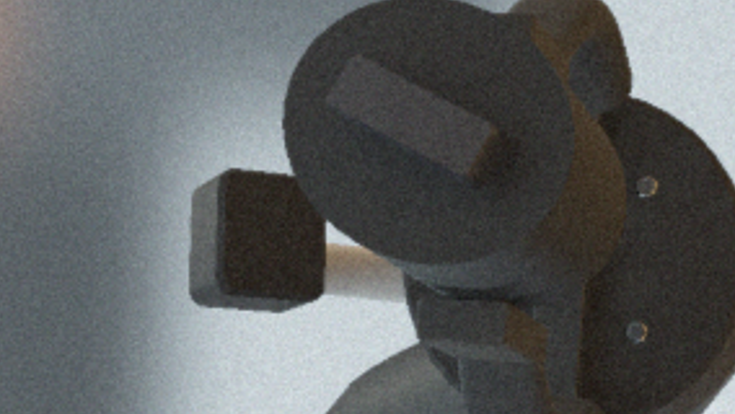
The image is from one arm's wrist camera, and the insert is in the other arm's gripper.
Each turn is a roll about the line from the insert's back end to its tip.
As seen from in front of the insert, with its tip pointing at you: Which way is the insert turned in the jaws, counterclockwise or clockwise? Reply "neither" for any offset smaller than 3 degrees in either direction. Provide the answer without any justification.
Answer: clockwise
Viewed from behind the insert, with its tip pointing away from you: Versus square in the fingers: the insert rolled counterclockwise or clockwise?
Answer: counterclockwise
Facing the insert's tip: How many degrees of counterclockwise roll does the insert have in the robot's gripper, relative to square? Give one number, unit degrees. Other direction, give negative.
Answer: -26
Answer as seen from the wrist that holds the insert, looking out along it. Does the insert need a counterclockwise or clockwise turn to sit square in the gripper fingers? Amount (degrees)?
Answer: clockwise, 26 degrees
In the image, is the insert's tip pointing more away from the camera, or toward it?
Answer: toward
